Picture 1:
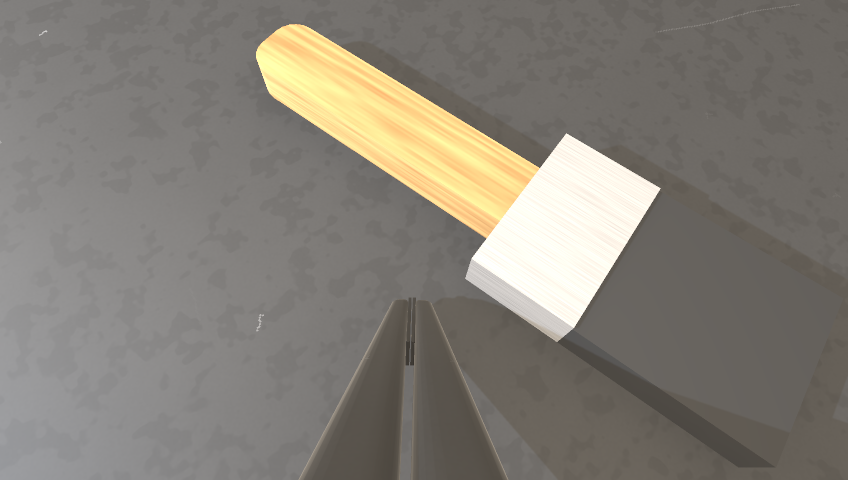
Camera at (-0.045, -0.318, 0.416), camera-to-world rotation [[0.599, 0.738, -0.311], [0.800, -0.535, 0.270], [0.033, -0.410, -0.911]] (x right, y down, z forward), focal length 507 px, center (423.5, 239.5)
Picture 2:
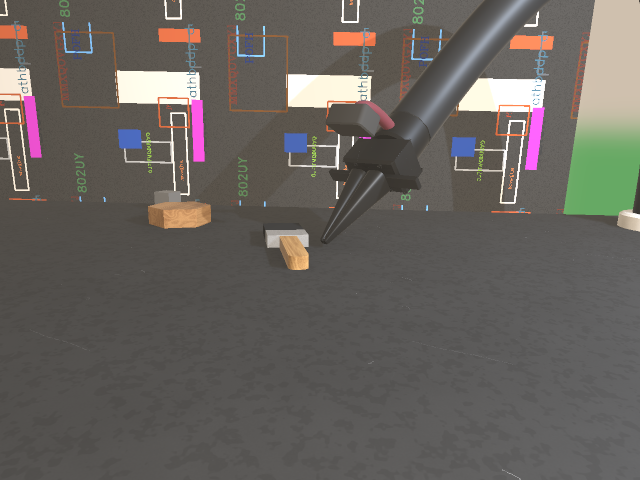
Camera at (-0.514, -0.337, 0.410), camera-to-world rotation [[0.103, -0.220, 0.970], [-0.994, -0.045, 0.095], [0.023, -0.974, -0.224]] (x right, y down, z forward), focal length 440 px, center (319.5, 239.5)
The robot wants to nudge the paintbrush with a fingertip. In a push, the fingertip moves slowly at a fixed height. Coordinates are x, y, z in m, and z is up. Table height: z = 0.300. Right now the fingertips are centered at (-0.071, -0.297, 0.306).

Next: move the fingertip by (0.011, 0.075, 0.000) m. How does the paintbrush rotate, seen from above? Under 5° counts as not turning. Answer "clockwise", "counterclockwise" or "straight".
counterclockwise

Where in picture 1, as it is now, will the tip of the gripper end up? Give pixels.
(671, 176)

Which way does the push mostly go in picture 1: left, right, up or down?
right

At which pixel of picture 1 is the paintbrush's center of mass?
(539, 220)
